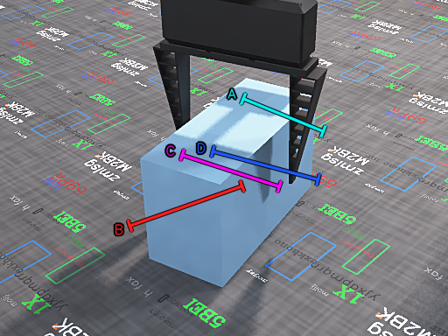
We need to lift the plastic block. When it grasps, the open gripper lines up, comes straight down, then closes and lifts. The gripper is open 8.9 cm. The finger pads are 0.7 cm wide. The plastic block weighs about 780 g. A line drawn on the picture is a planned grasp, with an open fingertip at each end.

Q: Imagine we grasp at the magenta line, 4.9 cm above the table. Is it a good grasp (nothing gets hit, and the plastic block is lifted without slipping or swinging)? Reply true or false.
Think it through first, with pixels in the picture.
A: Open fingertips: (182, 155) and (279, 186)
Way in: clear.
The fingers overlap it by 4.1 cm from their tips.
Width at the pads: 6.5 cm
Once gripped, the pads press on it head-on.
Weight: about 780 g
Center of mass: (235, 174), 0.5 cm horizontally from the middle of where it's gripped
The pads can hold that.
Answer: true
